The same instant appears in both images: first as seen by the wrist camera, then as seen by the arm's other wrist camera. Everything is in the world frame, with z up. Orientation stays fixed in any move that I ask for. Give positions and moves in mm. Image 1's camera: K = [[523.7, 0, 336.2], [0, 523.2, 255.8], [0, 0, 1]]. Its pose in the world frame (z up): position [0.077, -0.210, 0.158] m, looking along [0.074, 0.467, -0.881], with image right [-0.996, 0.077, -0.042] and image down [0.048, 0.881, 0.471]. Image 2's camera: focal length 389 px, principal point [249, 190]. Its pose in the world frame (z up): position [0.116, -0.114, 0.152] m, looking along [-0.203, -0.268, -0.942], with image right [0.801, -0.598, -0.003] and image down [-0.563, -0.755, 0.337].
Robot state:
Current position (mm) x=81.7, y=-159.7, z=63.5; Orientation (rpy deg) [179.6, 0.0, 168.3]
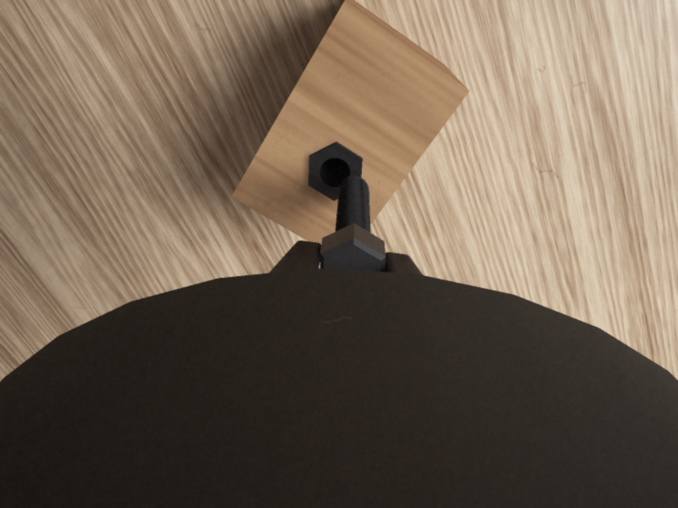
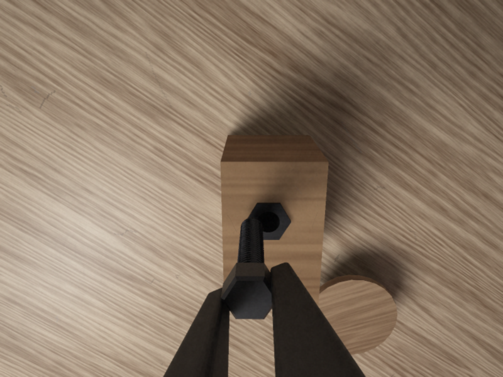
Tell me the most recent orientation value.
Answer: [179.6, 0.0, 168.3]
